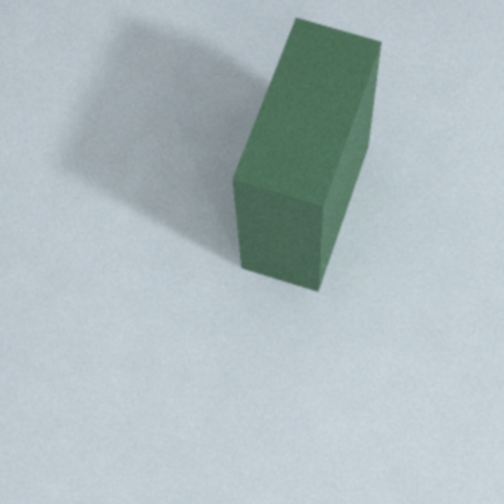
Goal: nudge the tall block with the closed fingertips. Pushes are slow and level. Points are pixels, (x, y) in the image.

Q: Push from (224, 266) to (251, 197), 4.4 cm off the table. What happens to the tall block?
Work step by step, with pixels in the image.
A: In the image, it goes mostly up.
The center of mass is at (307, 161). Projected to the push's height, it's at (308, 147).
The push's line passes left of the center of mass.
Pushing up, left of the center of mass, turns it clockwise.
Answer: It slides, and turns clockwise by about 10° (seen from above).
